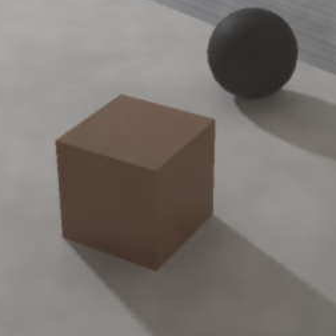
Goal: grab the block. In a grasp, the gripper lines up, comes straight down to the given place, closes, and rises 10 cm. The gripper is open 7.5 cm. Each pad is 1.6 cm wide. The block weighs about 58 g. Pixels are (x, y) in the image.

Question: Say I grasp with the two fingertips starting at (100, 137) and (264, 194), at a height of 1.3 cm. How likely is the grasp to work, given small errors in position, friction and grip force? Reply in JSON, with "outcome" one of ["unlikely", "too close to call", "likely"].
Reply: {"outcome": "too close to call"}
